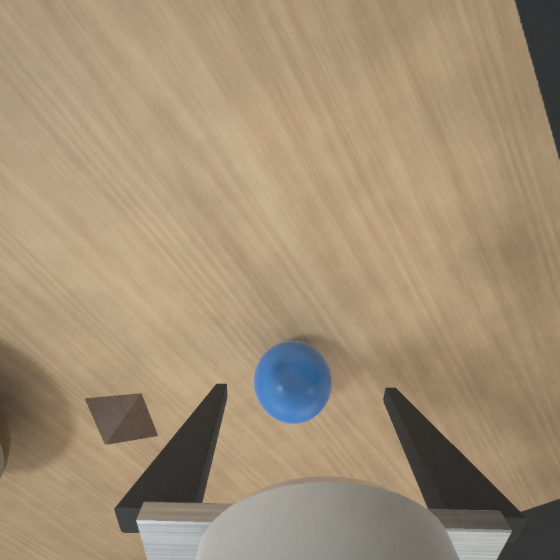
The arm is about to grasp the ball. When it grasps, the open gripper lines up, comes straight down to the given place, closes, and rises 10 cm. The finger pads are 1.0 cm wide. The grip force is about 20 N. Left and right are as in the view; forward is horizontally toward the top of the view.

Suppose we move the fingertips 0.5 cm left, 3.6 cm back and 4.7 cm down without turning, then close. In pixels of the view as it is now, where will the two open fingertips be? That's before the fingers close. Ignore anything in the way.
[235, 381] and [349, 384]

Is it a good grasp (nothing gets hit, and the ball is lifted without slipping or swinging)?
Yes.

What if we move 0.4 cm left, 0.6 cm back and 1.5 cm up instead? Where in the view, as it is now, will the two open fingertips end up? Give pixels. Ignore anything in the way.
[214, 421] and [385, 425]

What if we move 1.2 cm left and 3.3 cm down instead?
[218, 352] and [349, 356]

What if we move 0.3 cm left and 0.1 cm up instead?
[220, 390] and [378, 394]

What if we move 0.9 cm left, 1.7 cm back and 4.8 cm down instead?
[229, 359] and [346, 361]

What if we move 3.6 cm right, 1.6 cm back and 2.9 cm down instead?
[291, 377] and [420, 381]

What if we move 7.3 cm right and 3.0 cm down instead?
[350, 356] and [483, 359]

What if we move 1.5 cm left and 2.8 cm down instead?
[212, 357] and [346, 360]

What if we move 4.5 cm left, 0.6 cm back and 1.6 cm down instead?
[159, 376] and [299, 380]
